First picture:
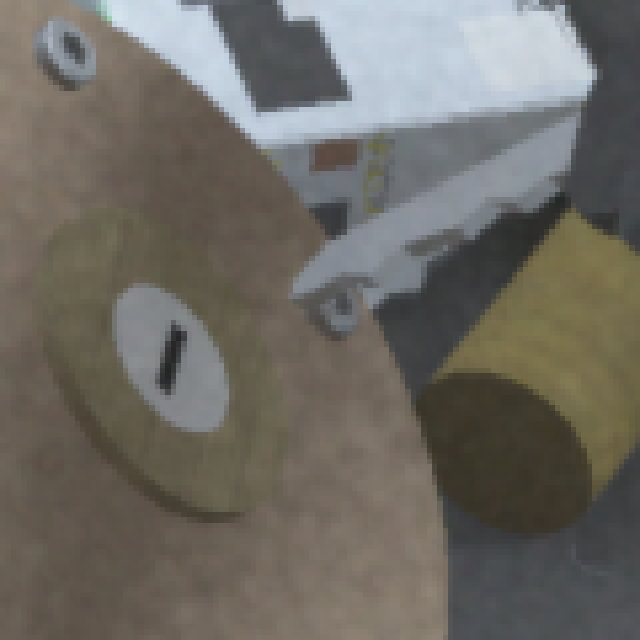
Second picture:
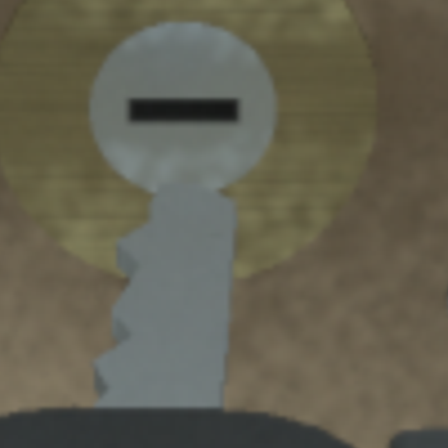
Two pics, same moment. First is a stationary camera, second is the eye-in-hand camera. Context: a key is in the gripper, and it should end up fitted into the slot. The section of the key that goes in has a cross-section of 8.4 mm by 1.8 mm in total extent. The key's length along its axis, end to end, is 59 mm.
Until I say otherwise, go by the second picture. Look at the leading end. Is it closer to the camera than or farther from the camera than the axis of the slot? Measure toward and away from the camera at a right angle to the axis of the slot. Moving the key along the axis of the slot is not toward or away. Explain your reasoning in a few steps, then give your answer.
The second picture: leading end at [178, 195], slot at [182, 110]
The first picture: leading end at [299, 295], slot at [171, 358]
Let g be the gap along the axis, d the offset away from the second picture's camera, and s the offset to the right in the second picture
s ≈ -0.6 mm
In the second picture it looks 6.0 mm out along the axis: 0.35 g + 0.94 d = 6.0
In the first picture it looks 12.4 mm out along the axis: 0.84 g + 0.27 d + 0.47 s = 12.4
Solving: g = 14.8 mm, d = 0.9 mm
Answer: Farther
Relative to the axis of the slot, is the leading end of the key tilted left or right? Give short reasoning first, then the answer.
Leading end at [178, 195]
30 mm back along its center line: [150, 406]
If it were straight, that would be at [185, 391]
The difference has a component of 36.1 px left
At about 17.06 px/mm, that's 36.1 / 17.06 = 2.1 mm
Its rear end leans asin(2.1 / 30) = 4° that way, so its leading end points right
Answer: Right
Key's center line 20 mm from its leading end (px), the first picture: [473, 206]
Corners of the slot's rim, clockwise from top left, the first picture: [171, 319], [187, 334], [170, 397], [154, 383]
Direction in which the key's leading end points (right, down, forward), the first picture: [-0.74, 0.39, 0.54]
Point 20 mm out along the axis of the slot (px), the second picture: [187, 210]
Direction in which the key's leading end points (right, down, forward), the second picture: [0.11, -0.37, 0.92]
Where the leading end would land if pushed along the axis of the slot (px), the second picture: [175, 122]
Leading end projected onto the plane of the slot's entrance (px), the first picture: [177, 370]
